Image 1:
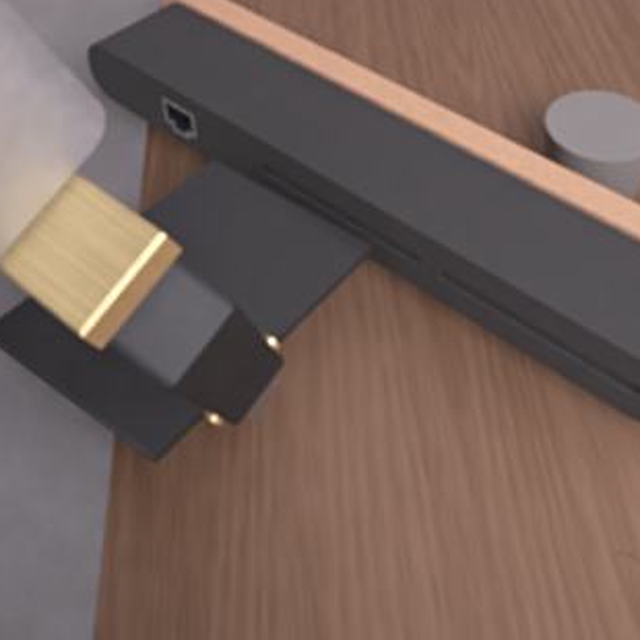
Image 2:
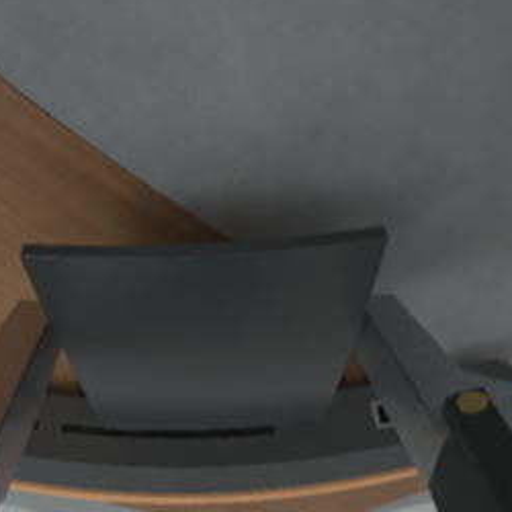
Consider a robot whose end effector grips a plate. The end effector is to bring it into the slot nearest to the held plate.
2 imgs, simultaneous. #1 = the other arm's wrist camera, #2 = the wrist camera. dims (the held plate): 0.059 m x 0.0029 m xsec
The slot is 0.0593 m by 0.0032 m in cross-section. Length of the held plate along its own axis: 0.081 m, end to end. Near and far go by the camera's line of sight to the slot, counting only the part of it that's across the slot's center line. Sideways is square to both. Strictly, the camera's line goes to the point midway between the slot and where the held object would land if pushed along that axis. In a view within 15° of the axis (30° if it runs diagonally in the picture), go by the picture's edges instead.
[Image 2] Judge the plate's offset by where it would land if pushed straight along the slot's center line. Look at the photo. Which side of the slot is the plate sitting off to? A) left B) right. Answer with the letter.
B

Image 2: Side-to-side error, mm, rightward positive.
12.5 mm

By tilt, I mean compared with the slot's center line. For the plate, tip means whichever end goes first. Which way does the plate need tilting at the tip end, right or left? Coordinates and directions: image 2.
Left
